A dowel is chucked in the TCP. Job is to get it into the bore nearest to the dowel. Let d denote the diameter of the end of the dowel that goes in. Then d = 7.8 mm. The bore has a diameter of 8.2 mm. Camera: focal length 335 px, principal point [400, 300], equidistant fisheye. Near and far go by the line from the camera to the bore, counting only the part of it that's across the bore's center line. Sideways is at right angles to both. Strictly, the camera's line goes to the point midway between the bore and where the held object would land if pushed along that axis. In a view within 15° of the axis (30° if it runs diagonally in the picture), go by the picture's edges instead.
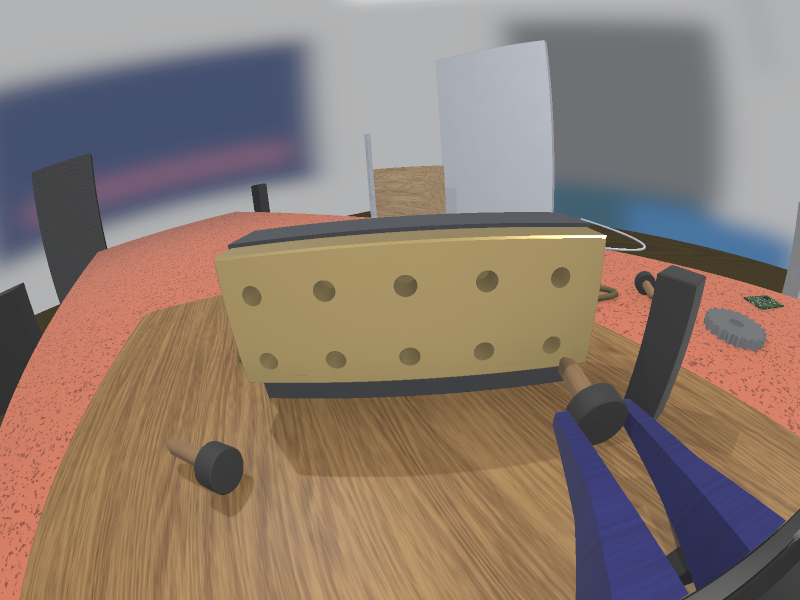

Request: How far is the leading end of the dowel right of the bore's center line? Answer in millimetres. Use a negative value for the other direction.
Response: 0.1
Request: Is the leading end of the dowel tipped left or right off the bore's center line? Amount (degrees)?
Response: Right, 2°
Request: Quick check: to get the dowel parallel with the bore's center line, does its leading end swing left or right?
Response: Left
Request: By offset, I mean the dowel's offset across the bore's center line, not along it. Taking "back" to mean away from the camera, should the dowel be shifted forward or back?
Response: forward
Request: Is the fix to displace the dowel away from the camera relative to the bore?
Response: No
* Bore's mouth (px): [551, 345]
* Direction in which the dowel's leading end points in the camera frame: [0.06, -0.39, 0.92]
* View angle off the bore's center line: 40°
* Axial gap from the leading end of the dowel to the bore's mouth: 8.6 mm
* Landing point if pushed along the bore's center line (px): [555, 349]
